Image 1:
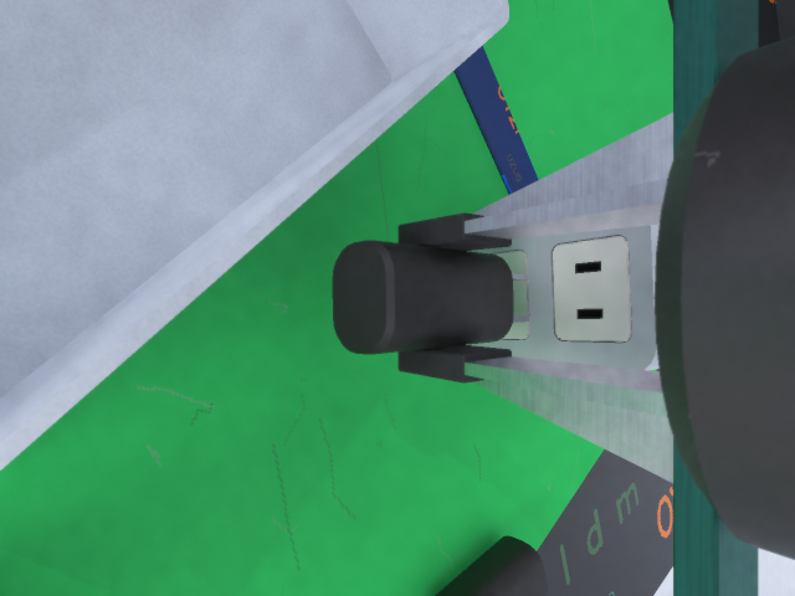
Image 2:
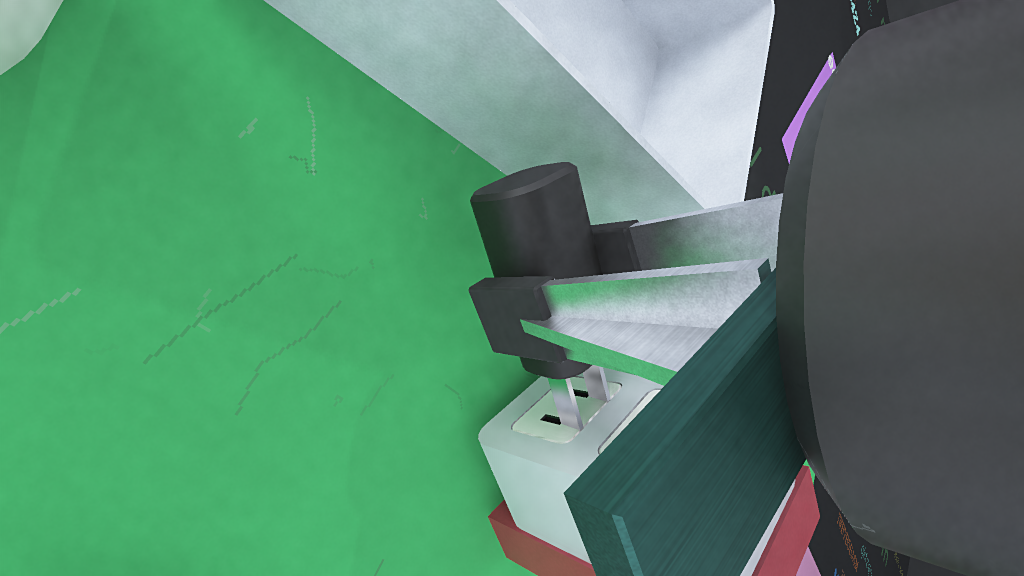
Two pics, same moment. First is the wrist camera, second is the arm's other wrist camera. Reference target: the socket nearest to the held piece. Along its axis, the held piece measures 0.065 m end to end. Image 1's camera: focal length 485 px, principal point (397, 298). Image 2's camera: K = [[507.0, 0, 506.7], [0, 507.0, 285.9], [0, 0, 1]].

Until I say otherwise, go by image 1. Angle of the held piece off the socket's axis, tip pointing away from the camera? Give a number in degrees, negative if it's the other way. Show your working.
Tip at (519, 298)
50 mm back along its center line: (406, 297)
If it were straight, that would be at (393, 298)
The difference has a component of 12.2 px towards the camera
At about 2.66 px/mm, that's 12.2 / 2.66 = 4.6 mm
Its rear end leans asin(4.6 / 50) = 5° that way, so its tip points away from the camera
Answer: +5
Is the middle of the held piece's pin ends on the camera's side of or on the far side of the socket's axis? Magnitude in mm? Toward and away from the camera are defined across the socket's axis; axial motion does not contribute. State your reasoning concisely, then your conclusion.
Image 1: tip at (519, 298), socket at (499, 295)
Image 2: tip at (586, 412), socket at (566, 406)
Let g be the gap along the axis, d the offset away from image 1's camera, and s the offset downward in image 1
s ≈ 0.8 mm
In image 1 it looks -6.3 mm out along the axis: 0.63 g + 0.78 d = -6.3
In image 2 it looks -3.3 mm out along the axis: 0.86 g + 0.41 d - 0.31 s = -3.3
Solving: g = 0.5 mm, d = -8.5 mm
Answer: 8.5 mm to the camera's side
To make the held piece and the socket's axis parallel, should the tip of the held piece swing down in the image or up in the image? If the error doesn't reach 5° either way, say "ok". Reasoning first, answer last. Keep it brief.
Tip at (519, 298)
50 mm back along its center line: (406, 297)
If it were straight, that would be at (393, 298)
The difference has a component of 0.9 px up in the image
At about 4.17 px/mm, that's 0.9 / 4.17 = 0.2 mm
Its rear end leans asin(0.2 / 50) = 0° that way
Answer: ok
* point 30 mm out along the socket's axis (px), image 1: (431, 295)
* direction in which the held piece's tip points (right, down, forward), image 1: [0.71, 0.00, 0.70]
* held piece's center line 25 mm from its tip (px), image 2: (564, 331)
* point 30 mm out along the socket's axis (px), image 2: (531, 312)
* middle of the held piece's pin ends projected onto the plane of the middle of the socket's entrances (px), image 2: (587, 413)
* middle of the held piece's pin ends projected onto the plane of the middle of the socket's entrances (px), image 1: (520, 298)
